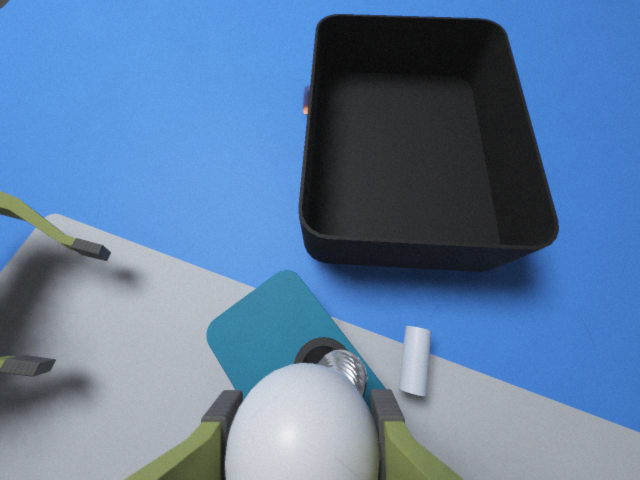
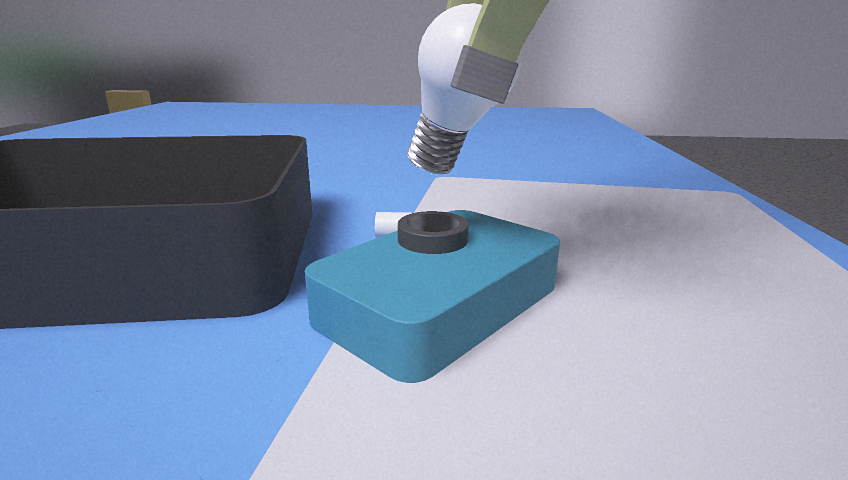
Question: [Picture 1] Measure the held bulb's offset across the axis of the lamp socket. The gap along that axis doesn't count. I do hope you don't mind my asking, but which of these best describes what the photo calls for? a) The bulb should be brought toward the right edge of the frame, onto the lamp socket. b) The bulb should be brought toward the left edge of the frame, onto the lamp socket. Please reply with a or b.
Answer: b
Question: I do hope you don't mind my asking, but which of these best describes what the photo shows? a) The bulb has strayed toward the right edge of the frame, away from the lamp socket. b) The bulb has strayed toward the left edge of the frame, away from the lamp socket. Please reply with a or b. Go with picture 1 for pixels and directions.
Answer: a
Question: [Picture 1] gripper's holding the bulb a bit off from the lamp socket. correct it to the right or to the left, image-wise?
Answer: to the left
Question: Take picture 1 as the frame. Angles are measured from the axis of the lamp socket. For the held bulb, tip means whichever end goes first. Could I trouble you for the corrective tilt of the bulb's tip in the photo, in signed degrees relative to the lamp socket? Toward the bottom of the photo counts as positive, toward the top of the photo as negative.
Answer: +16°
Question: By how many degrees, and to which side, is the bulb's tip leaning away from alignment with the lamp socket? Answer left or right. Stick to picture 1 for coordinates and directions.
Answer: 17 degrees, right
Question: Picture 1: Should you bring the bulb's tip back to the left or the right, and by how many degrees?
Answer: The left, 17°
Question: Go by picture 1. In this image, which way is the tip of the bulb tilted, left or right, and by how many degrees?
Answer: Right, 17 degrees
